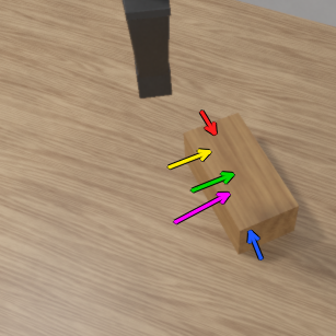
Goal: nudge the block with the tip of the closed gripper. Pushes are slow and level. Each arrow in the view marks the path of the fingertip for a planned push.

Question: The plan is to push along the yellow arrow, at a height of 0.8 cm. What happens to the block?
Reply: It slides, and turns clockwise by about 25° (seen from above).
